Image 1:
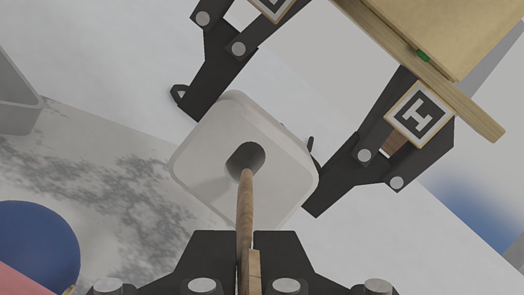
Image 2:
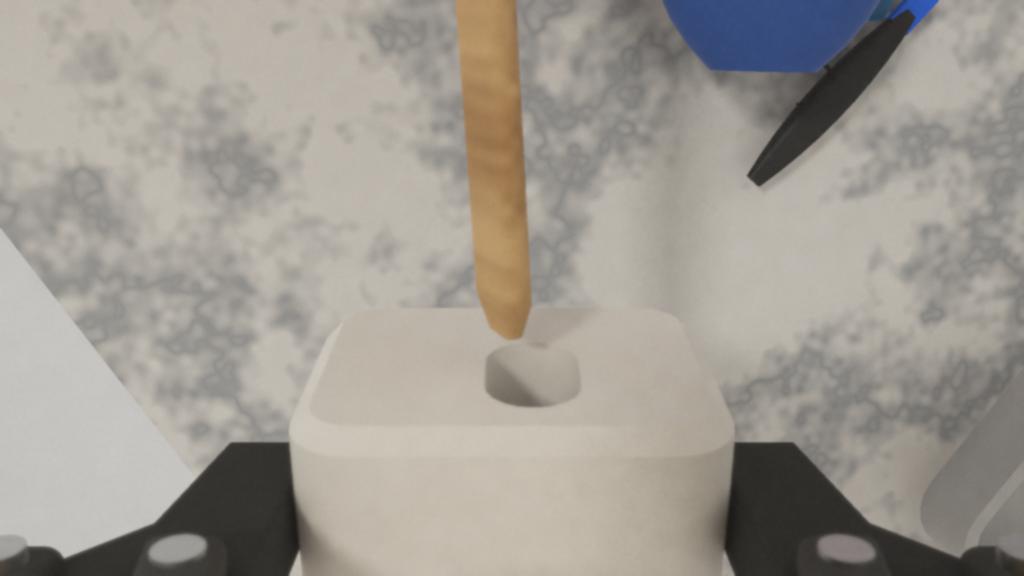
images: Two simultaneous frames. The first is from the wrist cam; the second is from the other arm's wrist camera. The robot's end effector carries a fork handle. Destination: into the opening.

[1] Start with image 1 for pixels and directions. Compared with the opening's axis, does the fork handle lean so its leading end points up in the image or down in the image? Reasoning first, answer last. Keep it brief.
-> Leading end at (245, 178)
50 mm back along its center line: (244, 243)
If it were straight, that would be at (237, 233)
The difference has a component of 10.1 px down in the image
At about 4.05 px/mm, that's 10.1 / 4.05 = 2.5 mm
Its tail end leans asin(2.5 / 50) = 3° that way, so its leading end points up in the image
Answer: up
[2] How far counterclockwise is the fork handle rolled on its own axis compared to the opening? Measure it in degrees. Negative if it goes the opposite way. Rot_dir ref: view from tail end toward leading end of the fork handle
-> 27
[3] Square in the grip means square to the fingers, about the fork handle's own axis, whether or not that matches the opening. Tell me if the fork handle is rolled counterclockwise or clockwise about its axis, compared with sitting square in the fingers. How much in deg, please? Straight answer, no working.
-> clockwise, 12°
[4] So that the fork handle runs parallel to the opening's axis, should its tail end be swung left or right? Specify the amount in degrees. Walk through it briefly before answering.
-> Leading end at (245, 178)
50 mm back along its center line: (244, 243)
If it were straight, that would be at (237, 233)
The difference has a component of 6.7 px right
At about 4.29 px/mm, that's 6.7 / 4.29 = 1.6 mm
Its tail end leans asin(1.6 / 50) = 2° that way, so its leading end points left
Answer: left, 2°
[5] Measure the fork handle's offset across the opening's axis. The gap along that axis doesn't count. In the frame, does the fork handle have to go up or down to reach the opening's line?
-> It has to go up in the frame.
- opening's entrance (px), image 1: (244, 163)
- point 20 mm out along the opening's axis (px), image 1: (242, 178)
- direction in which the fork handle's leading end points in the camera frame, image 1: [-0.03, -0.25, 0.97]
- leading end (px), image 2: (505, 331)
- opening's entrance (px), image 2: (532, 372)
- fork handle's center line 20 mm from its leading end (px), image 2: (494, 152)
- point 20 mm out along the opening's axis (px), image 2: (533, 193)
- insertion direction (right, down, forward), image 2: [0.00, 0.93, 0.36]
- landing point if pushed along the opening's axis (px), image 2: (505, 360)
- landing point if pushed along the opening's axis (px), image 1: (245, 175)
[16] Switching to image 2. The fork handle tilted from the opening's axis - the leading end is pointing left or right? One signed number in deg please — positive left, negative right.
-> -3
